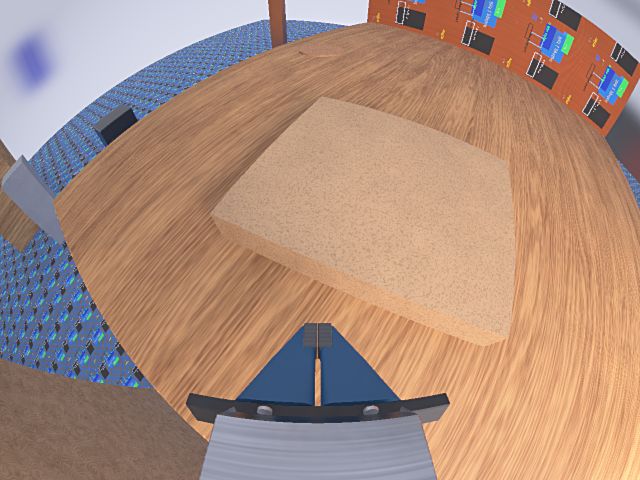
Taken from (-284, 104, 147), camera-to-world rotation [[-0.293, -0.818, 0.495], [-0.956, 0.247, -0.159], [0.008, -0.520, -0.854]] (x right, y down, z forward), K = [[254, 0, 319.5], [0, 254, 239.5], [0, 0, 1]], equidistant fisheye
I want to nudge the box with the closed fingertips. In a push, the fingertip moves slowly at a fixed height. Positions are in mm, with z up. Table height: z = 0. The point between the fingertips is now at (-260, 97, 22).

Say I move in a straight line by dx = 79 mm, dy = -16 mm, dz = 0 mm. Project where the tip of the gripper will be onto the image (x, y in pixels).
(305, 201)

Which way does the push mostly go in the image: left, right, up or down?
up

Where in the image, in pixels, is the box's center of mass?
(392, 188)

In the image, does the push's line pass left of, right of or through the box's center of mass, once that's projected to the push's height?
Left of it

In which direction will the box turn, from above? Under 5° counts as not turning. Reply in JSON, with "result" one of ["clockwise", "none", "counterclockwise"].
{"result": "clockwise"}

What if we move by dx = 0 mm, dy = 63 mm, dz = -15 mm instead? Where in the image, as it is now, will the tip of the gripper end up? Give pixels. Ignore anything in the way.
(209, 360)
